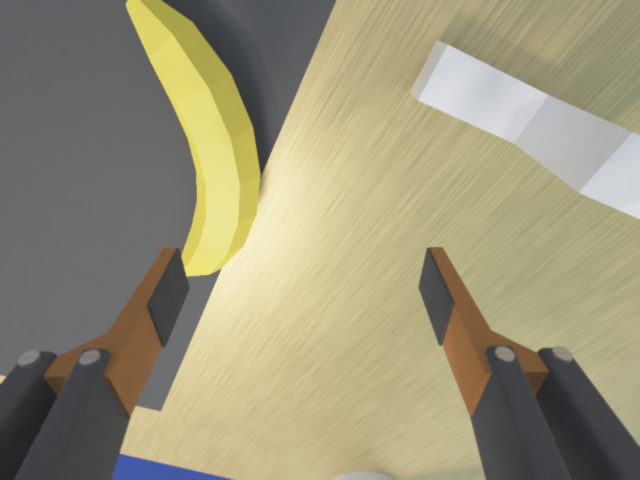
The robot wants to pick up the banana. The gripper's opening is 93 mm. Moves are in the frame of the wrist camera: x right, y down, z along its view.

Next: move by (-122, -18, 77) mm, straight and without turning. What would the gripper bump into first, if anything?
The banana

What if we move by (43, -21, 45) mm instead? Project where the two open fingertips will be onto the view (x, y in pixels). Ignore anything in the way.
(300, 220) and (479, 220)

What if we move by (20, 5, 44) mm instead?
(256, 271) and (436, 270)

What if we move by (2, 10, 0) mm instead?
(190, 295) and (427, 293)

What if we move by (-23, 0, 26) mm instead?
(155, 264) and (356, 263)

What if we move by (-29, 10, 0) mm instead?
(110, 295) and (348, 294)

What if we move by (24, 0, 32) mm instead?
(261, 263) and (454, 262)

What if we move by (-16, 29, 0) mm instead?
(143, 342) and (380, 341)
